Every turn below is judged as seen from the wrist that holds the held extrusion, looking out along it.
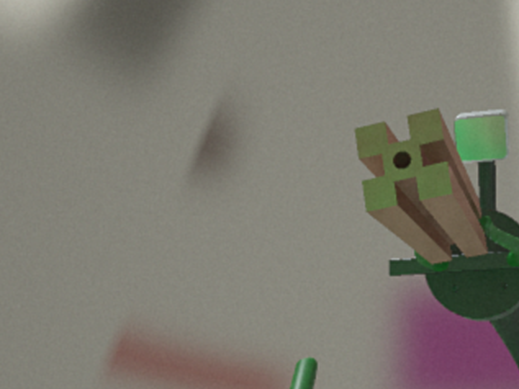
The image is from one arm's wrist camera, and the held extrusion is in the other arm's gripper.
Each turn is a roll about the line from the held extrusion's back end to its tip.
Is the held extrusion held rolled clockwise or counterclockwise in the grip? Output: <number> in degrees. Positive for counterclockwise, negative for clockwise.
-7
